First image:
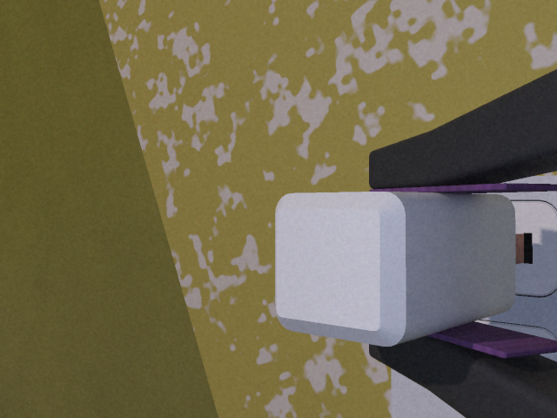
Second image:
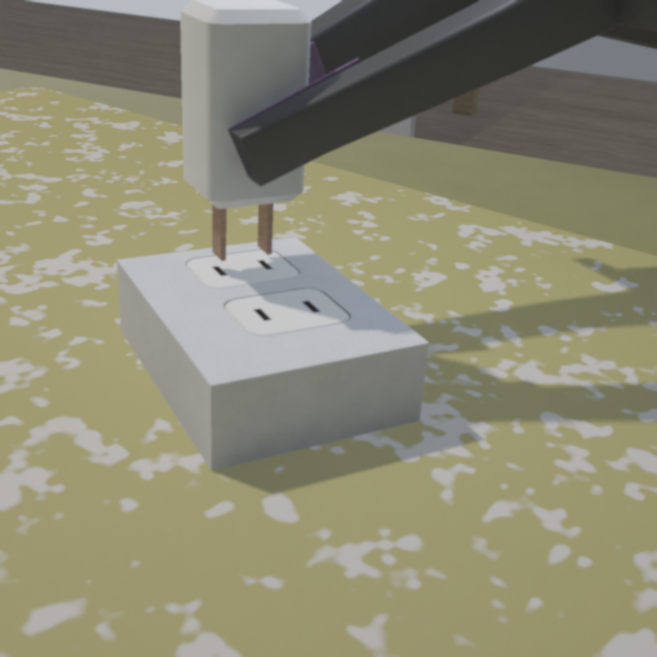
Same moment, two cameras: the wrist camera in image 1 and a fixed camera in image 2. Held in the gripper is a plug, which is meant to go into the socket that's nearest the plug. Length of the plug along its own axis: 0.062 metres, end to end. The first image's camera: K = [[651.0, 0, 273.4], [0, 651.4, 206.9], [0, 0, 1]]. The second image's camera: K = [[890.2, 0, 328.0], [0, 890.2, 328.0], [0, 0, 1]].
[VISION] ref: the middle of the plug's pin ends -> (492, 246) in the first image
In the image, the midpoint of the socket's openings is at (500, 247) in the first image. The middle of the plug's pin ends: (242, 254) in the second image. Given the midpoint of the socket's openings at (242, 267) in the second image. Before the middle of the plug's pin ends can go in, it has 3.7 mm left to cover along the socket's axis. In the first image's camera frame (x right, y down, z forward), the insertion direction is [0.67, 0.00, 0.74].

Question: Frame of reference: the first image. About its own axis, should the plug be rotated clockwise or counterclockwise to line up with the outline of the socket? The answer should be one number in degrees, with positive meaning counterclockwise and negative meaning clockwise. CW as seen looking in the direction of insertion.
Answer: 0.0
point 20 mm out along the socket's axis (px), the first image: (459, 251)
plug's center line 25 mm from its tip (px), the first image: (439, 253)
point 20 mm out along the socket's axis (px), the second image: (243, 194)
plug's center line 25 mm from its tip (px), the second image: (243, 160)
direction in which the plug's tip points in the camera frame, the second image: [-0.06, 0.89, 0.45]
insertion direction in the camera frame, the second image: [-0.05, 0.89, 0.44]
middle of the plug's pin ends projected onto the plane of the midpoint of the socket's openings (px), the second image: (242, 267)
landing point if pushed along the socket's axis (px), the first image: (499, 246)
